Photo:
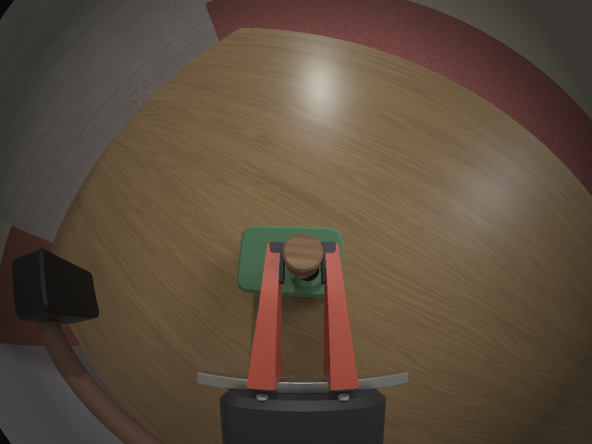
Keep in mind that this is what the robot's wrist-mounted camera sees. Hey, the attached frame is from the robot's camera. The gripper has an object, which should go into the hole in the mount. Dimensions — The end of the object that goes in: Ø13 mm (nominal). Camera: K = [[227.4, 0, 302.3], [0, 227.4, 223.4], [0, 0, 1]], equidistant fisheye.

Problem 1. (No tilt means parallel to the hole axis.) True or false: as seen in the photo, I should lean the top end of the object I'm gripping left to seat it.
True

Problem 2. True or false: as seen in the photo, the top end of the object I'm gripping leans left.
False

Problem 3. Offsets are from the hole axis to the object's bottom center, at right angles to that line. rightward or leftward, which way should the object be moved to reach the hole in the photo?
rightward

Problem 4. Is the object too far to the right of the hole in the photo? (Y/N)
N

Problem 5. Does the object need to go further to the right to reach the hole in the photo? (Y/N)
Y

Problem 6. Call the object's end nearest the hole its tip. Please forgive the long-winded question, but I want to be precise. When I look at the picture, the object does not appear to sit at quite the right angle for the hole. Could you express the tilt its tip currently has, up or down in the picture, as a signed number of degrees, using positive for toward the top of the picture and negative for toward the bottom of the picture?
-5°
